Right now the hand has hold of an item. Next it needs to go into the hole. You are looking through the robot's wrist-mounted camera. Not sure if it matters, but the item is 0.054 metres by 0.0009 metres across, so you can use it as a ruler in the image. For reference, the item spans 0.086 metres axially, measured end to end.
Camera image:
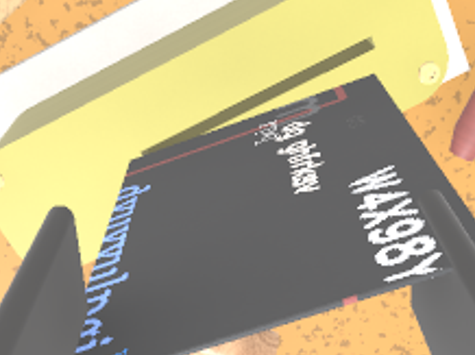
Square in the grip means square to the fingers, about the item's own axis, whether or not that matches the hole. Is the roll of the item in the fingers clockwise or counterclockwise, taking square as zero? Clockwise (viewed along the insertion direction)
Counterclockwise
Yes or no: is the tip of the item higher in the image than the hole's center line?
No
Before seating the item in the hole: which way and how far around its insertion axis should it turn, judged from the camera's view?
counterclockwise 6°
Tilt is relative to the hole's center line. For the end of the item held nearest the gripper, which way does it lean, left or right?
left
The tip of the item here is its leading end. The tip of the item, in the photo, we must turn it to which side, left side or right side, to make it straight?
left
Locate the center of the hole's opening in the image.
[255, 101]
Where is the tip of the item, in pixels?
[250, 119]
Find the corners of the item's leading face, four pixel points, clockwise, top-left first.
[136, 157], [367, 75], [369, 79], [138, 161]
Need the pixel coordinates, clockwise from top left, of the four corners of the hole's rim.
[140, 151], [371, 36], [375, 47], [146, 162]
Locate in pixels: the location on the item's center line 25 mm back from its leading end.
[253, 157]
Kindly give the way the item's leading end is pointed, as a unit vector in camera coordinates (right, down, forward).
[-0.02, -0.49, 0.87]
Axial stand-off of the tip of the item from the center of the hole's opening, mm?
Unclear when looking along the axis: about 0 to 18 mm. A look from the side would help.
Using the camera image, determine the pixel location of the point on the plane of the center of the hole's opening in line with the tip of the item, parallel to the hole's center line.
[248, 108]
